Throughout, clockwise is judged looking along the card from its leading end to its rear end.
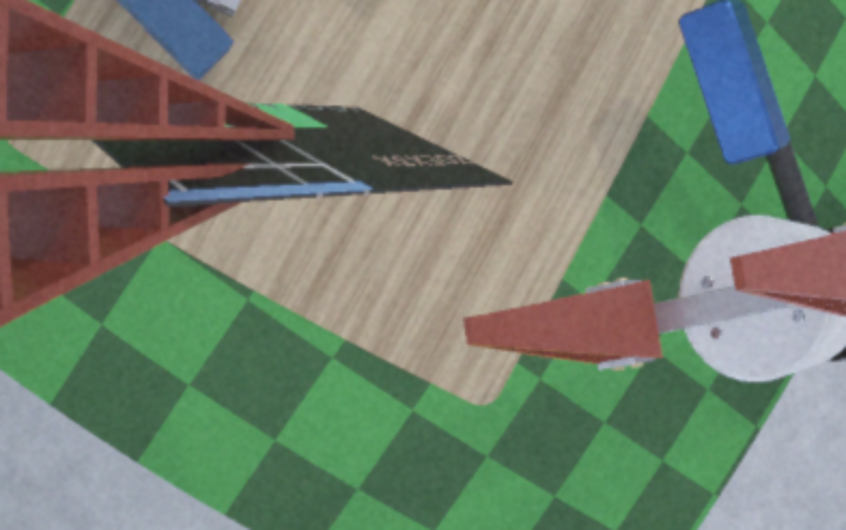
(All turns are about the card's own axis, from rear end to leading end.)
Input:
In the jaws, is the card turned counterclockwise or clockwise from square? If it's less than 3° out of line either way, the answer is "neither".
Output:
Counterclockwise
